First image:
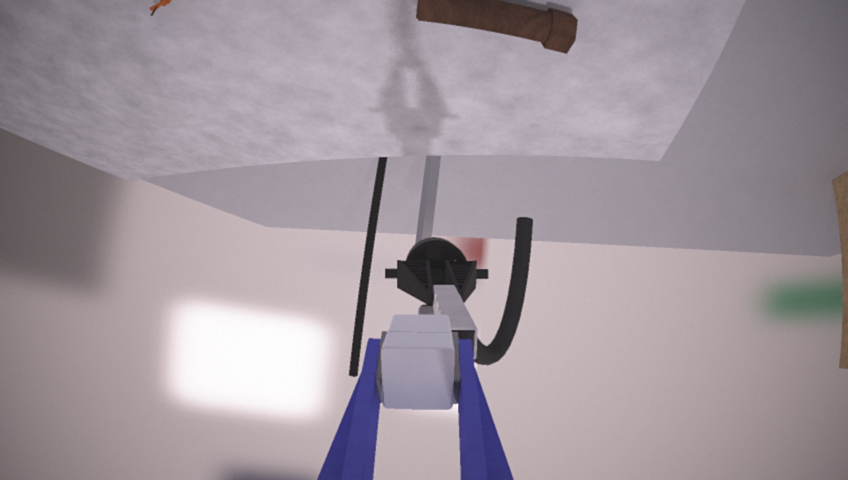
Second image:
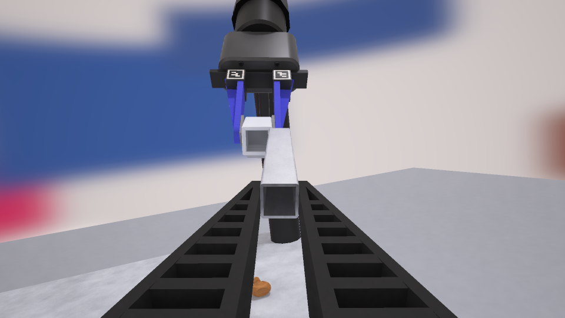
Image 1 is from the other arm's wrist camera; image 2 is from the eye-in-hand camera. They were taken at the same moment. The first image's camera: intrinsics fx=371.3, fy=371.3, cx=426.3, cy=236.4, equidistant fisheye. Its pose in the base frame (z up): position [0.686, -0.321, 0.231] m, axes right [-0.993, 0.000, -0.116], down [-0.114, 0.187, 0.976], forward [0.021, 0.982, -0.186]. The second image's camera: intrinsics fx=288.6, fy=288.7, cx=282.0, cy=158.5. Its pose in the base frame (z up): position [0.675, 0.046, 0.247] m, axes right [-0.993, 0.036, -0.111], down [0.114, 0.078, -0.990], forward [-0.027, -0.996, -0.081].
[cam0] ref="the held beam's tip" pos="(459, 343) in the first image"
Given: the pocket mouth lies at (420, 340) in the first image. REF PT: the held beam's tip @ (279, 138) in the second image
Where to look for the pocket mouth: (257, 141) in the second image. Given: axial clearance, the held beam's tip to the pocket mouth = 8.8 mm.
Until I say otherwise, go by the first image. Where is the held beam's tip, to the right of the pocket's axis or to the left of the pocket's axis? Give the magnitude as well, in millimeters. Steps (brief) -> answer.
Tip at (459, 343), pocket at (420, 340)
Gap along the axis ≈ 8.8 mm
Pushed straight in, it lands at (461, 351)
Its miss has a component of 39.8 px right
Scale that way ≈ 2.48 px/mm
Offset = 39.8 / 2.48 = 16.0 mm
Answer: 16.0 mm right

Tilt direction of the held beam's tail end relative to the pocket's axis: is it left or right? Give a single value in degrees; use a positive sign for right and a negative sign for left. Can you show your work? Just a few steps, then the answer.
Tip at (459, 343)
50 mm back along its center line: (449, 313)
If it were straight, that would be at (453, 311)
The difference has a component of 3.4 px left
At about 1.79 px/mm, that's 3.4 / 1.79 = 1.9 mm
Its tail end leans asin(1.9 / 50) = 2° that way, so its tip points right
Answer: -2

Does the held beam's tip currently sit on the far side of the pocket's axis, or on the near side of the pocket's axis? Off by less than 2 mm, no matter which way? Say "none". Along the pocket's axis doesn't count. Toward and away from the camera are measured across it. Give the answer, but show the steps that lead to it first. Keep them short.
Tip at (459, 343), pocket at (420, 340)
Gap along the axis ≈ 8.8 mm
Pushed straight in, it lands at (461, 351)
Its miss has a component of 13.7 px to the far side
Scale that way ≈ 2.27 px/mm
Offset = 13.7 / 2.27 = 6.0 mm
Answer: far side

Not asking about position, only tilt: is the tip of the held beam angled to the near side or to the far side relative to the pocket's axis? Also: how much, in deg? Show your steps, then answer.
Tip at (459, 343)
50 mm back along its center line: (449, 313)
If it were straight, that would be at (453, 311)
The difference has a component of 2.0 px to the far side
At about 1.7 px/mm, that's 2.0 / 1.7 = 1.2 mm
Its tail end leans asin(1.2 / 50) = 1° that way, so its tip points to the near side
Answer: 1° to the near side
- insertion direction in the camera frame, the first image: [-0.01, 0.08, -1.00]
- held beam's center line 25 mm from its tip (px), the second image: (279, 148)
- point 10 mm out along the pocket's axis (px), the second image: (256, 145)
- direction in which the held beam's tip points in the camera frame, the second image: [-0.01, -0.32, 0.95]
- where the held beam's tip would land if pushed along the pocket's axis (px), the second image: (279, 135)

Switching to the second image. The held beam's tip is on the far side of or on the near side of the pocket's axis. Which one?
near side

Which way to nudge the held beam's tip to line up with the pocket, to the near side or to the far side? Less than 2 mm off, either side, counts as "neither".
far side
